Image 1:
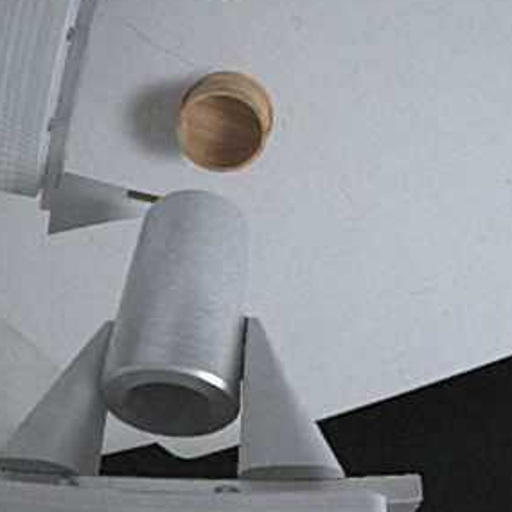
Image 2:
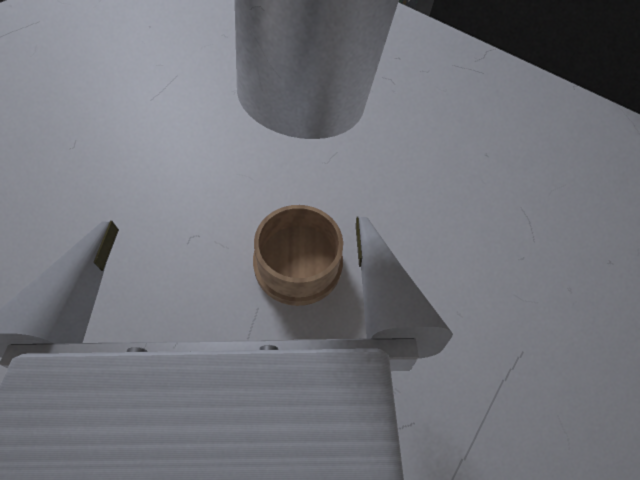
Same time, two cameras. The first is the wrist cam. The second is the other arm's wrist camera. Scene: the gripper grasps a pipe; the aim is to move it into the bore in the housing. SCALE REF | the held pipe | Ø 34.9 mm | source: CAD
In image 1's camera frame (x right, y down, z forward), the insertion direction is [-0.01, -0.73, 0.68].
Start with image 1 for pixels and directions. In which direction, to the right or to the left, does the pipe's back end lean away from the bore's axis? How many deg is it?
right, 2 deg

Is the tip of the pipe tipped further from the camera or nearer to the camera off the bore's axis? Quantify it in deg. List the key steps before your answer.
Tip at (196, 233)
50 mm back along its center line: (174, 364)
If it were straight, that would be at (170, 350)
The difference has a component of 13.1 px further from the camera
At about 2.59 px/mm, that's 13.1 / 2.59 = 5.1 mm
Its back end leans asin(5.1 / 50) = 6° that way, so its tip points nearer to the camera
=> nearer, 6 deg
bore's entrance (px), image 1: (221, 132)
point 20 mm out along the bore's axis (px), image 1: (216, 151)
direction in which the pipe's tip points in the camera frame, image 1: [-0.01, -0.80, 0.60]
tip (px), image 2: (302, 93)
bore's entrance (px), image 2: (298, 241)
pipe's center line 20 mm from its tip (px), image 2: (313, 18)
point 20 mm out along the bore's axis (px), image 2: (299, 217)
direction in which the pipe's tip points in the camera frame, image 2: [-0.16, 0.53, 0.83]
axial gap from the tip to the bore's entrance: 80.4 mm
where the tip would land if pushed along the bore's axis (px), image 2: (298, 240)
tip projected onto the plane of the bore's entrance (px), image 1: (222, 132)
